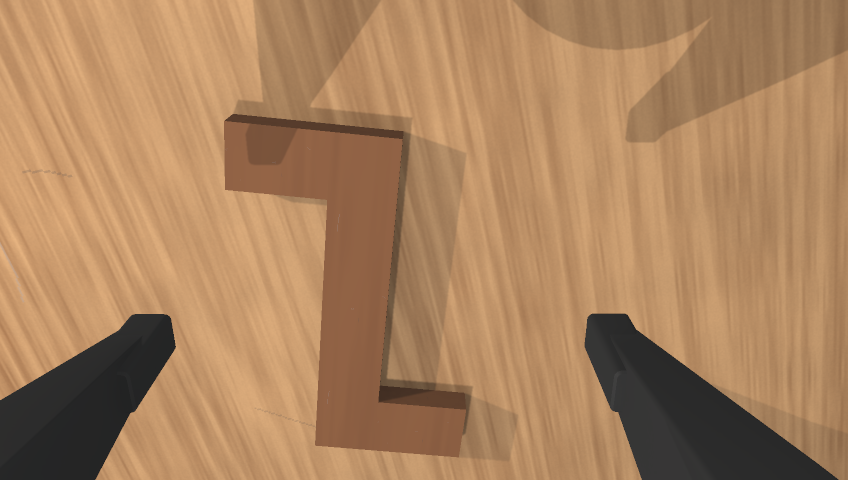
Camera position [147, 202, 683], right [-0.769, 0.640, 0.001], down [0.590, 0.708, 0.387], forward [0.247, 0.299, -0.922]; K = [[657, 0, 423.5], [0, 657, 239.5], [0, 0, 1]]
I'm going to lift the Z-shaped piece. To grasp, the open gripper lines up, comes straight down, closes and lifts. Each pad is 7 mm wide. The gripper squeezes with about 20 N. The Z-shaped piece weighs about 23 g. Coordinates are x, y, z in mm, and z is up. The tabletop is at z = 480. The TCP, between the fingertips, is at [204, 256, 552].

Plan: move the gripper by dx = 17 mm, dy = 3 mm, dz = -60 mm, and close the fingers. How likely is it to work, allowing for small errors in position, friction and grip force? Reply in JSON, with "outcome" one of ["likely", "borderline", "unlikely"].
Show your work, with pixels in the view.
Open fingertips: [210, 269] and [503, 269]
Their height above the table: 12 mm
Way in: clear.
Between the pads: nothing. They close 2 mm short of it.
Answer: {"outcome": "unlikely"}
